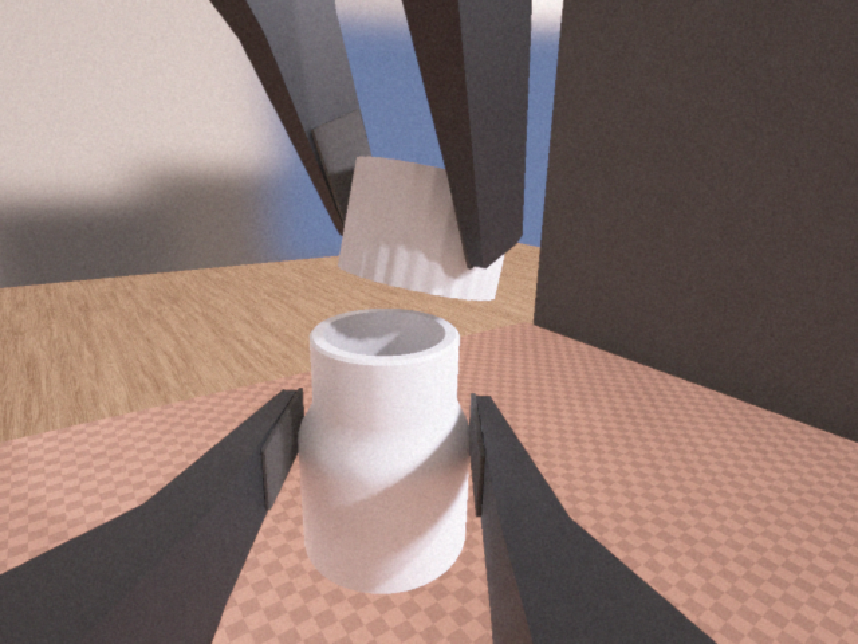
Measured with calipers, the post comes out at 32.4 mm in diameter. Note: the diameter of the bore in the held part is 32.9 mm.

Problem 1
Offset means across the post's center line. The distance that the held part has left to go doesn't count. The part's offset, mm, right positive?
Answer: 7.0 mm

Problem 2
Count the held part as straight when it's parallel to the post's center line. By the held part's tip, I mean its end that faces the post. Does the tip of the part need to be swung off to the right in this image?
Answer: Yes.

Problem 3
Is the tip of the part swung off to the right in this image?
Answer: No.

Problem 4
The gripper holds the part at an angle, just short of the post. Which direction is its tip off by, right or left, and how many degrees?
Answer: Left, 11 degrees

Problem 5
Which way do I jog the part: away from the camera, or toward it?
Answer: toward

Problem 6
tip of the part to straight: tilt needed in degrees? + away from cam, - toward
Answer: +9°
